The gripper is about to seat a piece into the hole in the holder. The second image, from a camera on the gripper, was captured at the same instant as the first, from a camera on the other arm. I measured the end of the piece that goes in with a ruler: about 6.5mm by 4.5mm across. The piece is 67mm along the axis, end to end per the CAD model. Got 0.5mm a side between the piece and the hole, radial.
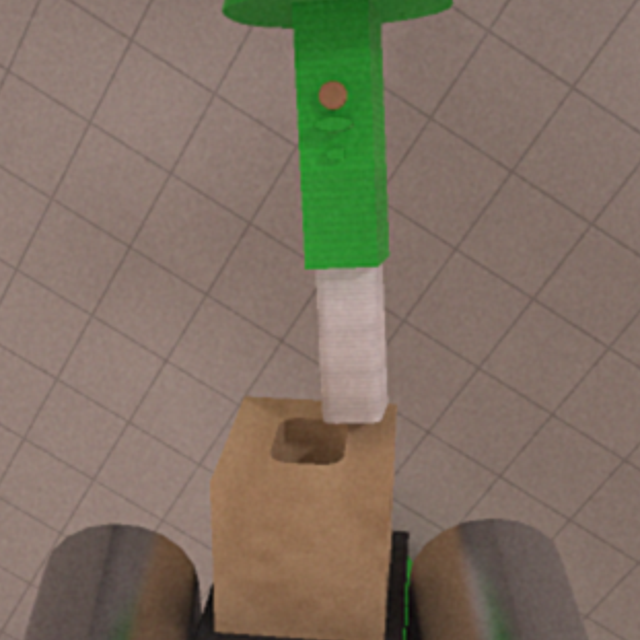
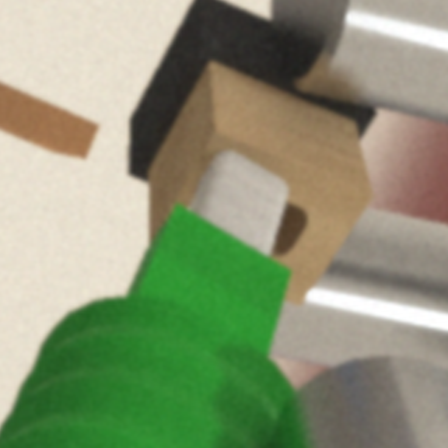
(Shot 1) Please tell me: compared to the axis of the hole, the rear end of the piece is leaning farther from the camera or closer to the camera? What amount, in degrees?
farther, 13°
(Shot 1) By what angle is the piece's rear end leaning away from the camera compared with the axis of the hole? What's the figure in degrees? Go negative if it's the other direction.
13
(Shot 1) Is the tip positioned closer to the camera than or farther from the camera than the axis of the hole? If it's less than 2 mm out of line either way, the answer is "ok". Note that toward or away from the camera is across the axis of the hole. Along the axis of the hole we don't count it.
farther
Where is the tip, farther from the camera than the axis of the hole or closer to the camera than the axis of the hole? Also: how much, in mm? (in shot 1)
farther, 2.8 mm
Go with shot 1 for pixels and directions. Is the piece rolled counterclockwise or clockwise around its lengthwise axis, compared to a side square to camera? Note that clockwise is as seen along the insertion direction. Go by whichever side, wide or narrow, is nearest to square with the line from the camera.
clockwise
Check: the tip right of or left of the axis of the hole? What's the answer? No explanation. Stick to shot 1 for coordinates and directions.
right
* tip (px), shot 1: [356, 413]
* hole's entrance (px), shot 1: [310, 440]
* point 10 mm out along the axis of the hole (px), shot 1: [311, 314]
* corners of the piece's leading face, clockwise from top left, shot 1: [332, 405], [388, 404], [381, 423], [320, 424]
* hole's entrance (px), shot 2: [259, 221]
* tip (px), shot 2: [244, 184]
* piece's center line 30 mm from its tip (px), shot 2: [163, 412]
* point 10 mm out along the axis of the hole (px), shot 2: [268, 291]
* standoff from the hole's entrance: 0.9 mm
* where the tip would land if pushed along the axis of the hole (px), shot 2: [244, 178]
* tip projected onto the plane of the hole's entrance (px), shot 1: [355, 424]
